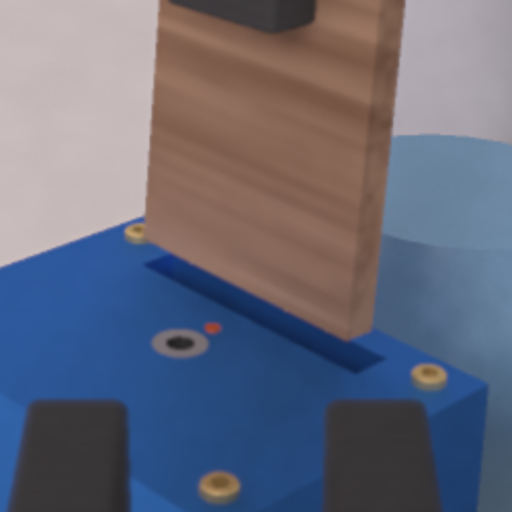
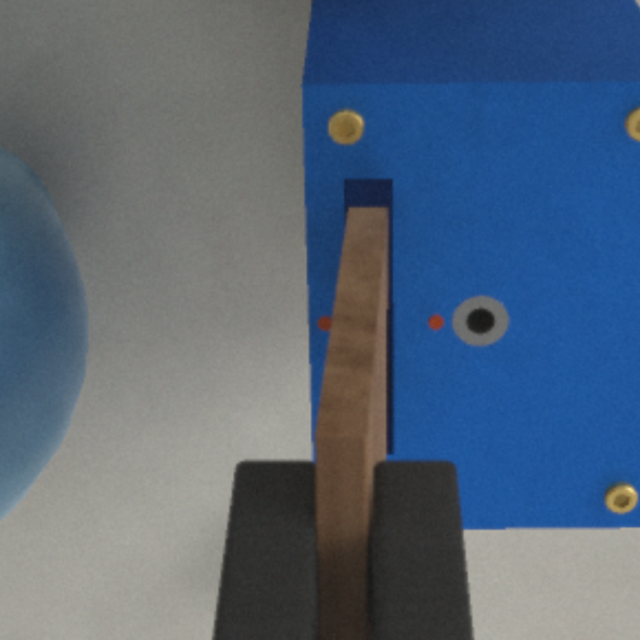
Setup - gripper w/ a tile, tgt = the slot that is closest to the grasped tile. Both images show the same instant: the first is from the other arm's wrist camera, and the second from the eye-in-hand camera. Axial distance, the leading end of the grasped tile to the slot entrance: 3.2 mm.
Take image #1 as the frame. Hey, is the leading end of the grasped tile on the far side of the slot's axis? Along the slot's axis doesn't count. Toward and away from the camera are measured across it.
yes

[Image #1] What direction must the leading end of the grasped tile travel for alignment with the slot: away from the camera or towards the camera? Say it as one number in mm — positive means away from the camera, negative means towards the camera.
-1

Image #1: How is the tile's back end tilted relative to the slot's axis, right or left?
right

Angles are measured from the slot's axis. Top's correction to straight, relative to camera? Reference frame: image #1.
2° toward the camera.

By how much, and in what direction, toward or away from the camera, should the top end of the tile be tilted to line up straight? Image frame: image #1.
2° toward the camera

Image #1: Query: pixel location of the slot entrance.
(258, 309)

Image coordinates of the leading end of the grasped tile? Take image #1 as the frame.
(251, 283)

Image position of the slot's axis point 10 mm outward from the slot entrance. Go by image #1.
(261, 243)

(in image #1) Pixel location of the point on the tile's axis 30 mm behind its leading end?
(268, 77)

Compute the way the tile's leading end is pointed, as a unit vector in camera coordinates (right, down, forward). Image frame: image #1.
[-0.08, 0.97, 0.25]

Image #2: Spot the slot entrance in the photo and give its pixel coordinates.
(369, 322)

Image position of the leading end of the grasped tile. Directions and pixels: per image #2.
(368, 346)

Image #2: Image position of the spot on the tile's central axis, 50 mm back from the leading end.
(342, 601)

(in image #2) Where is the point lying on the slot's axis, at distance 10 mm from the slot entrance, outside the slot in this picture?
(370, 360)

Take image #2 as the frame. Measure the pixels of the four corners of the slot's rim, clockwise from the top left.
(343, 178), (392, 178), (394, 455), (348, 455)

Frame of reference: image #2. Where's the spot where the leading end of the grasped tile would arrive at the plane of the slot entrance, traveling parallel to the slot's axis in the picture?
(367, 334)

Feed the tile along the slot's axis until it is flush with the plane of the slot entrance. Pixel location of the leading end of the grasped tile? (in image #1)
(250, 303)
